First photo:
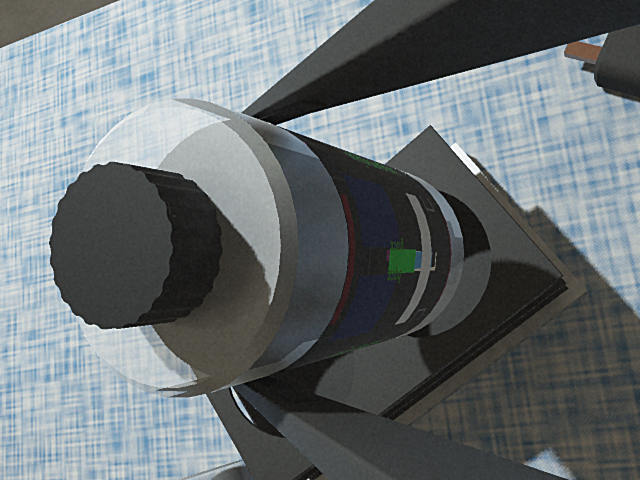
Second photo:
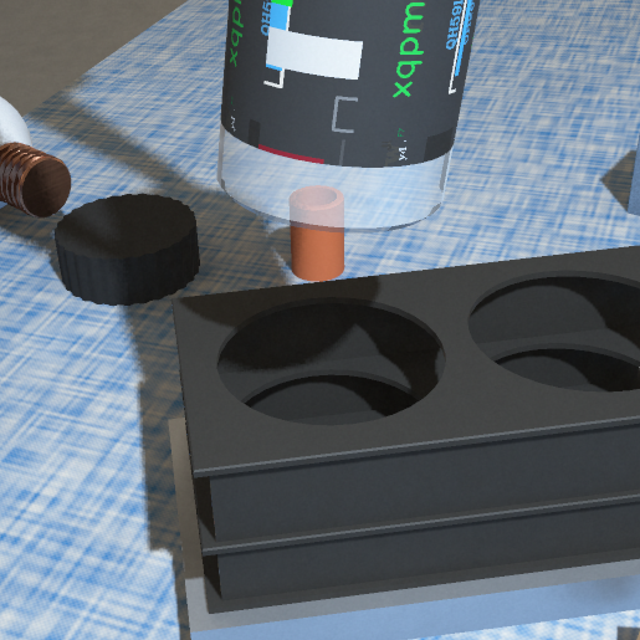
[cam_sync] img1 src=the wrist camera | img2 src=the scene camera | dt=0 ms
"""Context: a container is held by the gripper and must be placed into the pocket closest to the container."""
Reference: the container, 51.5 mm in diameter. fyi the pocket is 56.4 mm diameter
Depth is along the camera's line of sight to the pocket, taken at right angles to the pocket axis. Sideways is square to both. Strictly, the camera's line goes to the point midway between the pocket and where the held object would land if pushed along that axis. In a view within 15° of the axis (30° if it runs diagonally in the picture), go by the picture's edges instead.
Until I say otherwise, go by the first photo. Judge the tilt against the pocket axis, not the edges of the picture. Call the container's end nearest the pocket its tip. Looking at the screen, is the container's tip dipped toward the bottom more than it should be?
No
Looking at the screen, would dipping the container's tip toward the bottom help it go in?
Yes
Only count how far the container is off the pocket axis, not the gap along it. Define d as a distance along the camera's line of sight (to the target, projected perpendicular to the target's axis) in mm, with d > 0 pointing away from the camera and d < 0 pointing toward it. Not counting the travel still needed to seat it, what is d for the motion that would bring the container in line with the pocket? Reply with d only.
3.1
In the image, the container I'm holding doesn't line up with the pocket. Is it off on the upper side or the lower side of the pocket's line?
lower
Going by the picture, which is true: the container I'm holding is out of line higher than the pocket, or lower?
lower
